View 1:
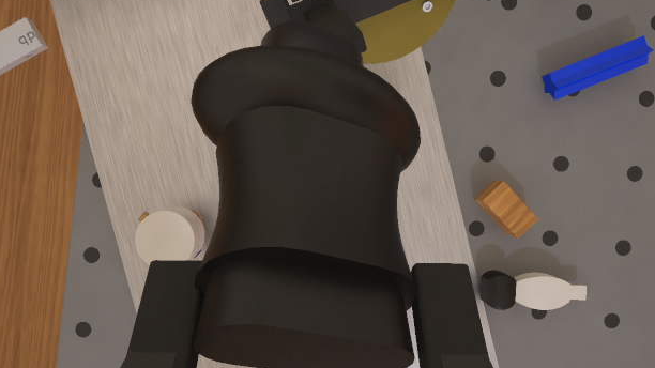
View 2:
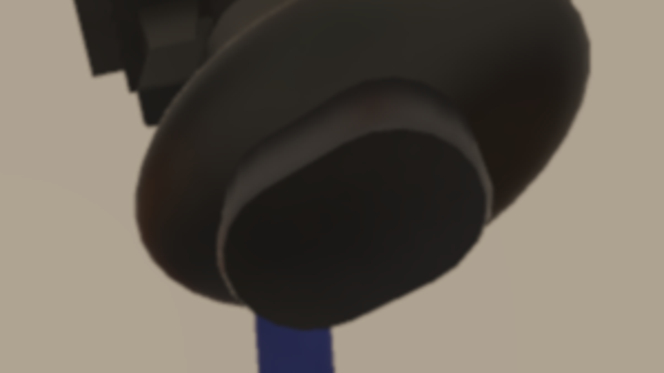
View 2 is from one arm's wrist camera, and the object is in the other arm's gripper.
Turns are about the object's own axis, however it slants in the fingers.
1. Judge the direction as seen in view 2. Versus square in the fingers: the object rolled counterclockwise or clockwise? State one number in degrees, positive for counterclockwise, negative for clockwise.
23
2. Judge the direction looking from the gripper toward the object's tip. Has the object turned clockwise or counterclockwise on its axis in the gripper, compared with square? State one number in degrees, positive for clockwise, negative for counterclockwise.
23
